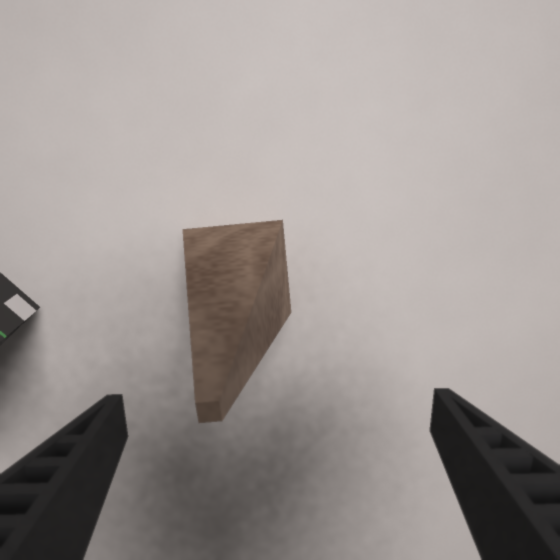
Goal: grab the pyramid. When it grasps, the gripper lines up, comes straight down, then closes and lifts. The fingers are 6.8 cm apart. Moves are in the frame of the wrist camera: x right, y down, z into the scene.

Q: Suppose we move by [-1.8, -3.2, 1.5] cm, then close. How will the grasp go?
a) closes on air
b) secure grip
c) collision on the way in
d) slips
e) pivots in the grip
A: a

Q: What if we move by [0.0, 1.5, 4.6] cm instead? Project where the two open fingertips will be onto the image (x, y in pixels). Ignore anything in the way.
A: [171, 421] and [386, 417]
